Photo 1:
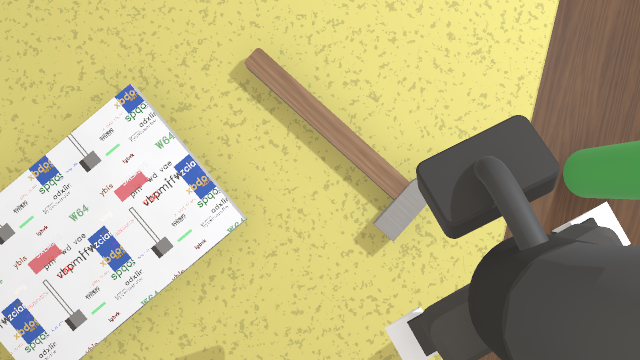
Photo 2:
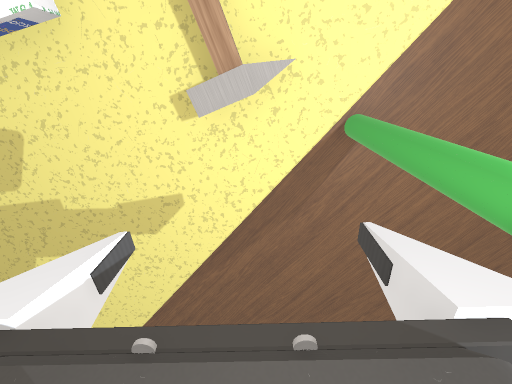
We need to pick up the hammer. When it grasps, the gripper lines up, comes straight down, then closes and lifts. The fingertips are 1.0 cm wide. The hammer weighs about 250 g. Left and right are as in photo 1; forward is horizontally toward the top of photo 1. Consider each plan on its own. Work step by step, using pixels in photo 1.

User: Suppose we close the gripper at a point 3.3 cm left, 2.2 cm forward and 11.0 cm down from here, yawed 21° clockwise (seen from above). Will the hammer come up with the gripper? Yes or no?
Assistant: Open fingertips: [355, 241] and [476, 224]
Their height above the table: 1.2 cm
Way in: clear.
The fingers overlap it by 0.8 cm from their tips.
They meet a corner or a slope.
That's too steep for friction to hold.
Answer: No

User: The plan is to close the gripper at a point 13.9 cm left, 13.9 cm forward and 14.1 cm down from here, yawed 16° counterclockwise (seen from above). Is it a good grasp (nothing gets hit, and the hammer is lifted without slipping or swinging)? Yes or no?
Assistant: Open fingertips: [246, 135] and [329, 53]
Their height above the table: -1.8 cm
Way in: a finger hits the table at [240, 130].
Answer: No
